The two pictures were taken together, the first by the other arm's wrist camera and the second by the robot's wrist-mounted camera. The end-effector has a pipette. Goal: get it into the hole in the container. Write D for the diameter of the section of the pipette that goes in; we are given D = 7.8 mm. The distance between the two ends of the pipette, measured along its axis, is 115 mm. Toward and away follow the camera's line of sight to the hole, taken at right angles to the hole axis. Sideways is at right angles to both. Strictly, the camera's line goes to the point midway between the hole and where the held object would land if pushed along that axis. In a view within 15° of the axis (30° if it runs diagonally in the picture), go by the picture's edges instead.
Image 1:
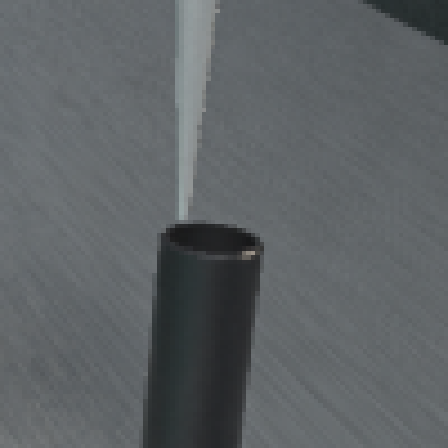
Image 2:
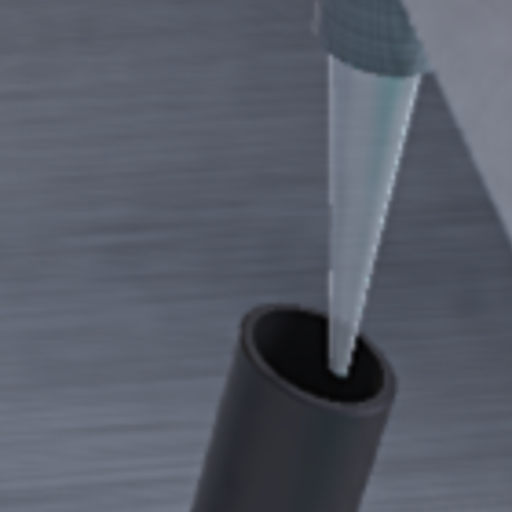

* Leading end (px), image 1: [182, 218]
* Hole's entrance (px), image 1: [211, 238]
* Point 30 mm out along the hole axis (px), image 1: [232, 35]
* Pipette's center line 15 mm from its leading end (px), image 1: [189, 115]
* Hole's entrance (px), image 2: [317, 354]
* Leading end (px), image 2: [337, 368]
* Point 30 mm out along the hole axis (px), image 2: [380, 139]
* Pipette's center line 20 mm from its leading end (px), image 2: [355, 225]
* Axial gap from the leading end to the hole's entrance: 2.8 mm
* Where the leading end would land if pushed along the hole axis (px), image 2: [332, 388]
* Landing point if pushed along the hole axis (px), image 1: [181, 237]
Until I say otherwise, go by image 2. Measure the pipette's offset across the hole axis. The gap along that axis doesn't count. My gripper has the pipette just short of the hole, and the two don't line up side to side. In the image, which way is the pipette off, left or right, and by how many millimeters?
Right, 2.1 mm
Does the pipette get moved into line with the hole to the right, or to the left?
left
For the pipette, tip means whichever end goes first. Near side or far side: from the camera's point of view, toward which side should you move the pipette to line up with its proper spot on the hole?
Far side
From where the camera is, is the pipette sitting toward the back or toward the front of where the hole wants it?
front
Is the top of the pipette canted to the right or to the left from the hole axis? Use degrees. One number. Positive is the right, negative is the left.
-6
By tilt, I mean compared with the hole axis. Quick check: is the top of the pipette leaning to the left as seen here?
Yes.
